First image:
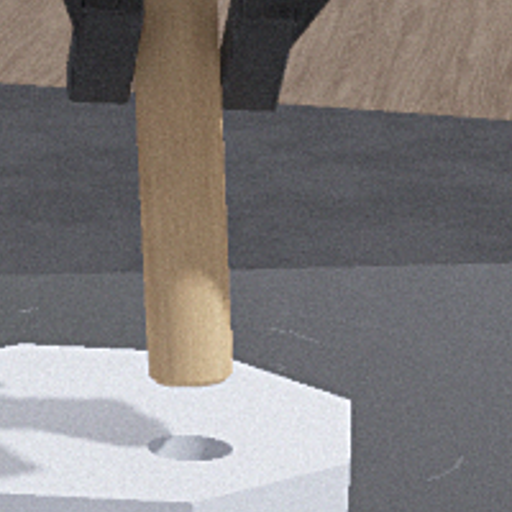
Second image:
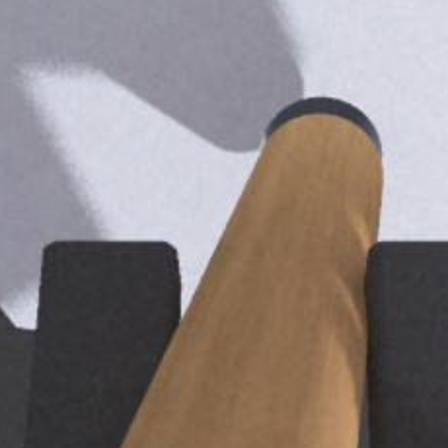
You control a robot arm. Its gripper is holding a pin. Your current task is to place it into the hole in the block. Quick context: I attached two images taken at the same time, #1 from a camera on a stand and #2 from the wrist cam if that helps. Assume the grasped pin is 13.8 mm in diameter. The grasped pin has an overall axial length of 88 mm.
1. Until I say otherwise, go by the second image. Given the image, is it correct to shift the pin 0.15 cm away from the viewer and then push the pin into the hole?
Not yet. Tilt the pin's tail end 4 deg to the right and 5 deg away from the viewer, pivoting on its tip. Then make that move, and guide it straight in.

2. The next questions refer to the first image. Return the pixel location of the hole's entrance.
[190, 447]

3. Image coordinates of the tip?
[190, 380]

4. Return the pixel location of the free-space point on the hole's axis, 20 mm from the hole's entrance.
[194, 331]

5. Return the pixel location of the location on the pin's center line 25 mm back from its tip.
[184, 229]

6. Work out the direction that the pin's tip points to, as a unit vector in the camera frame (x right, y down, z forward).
[0.02, 0.96, 0.27]

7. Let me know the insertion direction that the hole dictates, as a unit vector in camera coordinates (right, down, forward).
[-0.06, 0.94, 0.34]

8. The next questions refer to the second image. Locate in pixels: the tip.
[320, 174]

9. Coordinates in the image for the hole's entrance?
[320, 155]

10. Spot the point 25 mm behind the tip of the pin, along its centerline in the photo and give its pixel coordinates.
[302, 240]

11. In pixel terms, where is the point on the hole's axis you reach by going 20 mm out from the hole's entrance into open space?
[321, 215]

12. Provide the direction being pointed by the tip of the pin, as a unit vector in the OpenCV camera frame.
[0.10, -0.26, 0.96]

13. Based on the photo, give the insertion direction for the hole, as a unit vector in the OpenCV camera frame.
[0.03, -0.34, 0.94]

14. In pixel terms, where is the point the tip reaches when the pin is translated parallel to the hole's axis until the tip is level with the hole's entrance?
[320, 143]

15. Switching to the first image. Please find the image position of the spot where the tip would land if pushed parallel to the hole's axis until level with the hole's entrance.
[188, 445]

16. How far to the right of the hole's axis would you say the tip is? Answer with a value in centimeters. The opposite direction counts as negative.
-0.03
